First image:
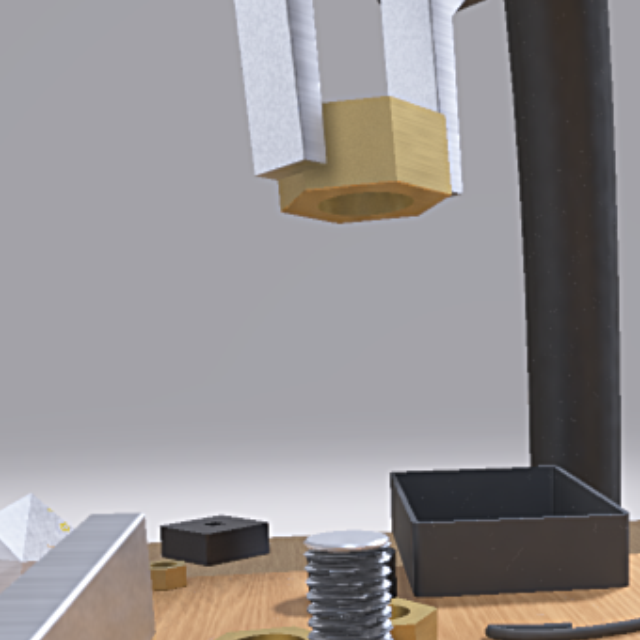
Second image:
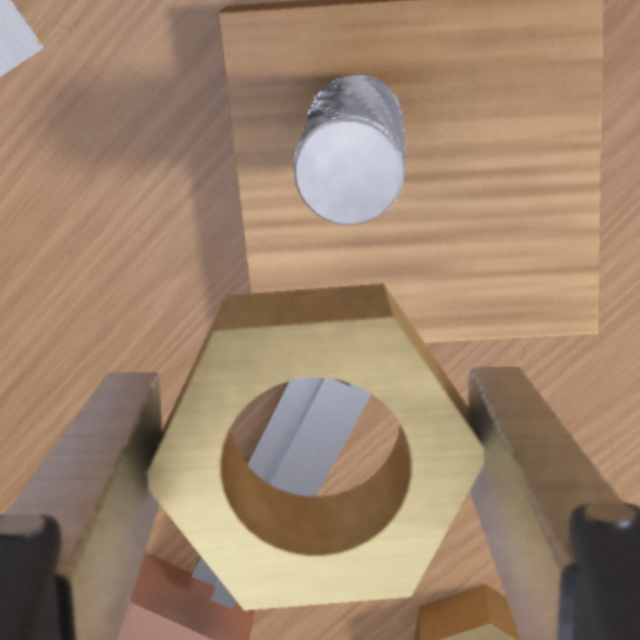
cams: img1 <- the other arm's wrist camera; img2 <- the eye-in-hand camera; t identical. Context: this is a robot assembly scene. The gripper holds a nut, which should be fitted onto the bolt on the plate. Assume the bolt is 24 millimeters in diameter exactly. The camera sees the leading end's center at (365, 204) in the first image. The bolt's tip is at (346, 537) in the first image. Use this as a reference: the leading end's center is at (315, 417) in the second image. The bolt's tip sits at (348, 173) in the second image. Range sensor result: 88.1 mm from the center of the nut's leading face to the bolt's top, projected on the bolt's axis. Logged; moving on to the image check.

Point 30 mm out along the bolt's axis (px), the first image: (342, 428)
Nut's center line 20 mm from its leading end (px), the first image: (359, 125)
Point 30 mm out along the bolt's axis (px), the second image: (341, 215)
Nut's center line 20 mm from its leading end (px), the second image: (316, 467)
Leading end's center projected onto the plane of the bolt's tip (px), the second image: (342, 232)
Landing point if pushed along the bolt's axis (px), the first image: (377, 543)
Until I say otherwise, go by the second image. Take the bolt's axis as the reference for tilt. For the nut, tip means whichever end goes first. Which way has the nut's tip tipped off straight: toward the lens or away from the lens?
Away from the lens, by 9°.
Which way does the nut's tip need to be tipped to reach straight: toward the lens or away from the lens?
Toward the lens, by 9°.
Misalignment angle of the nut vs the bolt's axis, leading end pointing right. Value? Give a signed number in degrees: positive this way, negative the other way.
-3
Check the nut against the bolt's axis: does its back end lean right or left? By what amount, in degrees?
Right, 3 deg
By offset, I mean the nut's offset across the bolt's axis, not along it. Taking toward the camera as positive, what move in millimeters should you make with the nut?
13 mm
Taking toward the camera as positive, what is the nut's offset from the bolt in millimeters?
-13 mm
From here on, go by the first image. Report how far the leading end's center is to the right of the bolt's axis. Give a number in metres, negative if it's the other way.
0.008
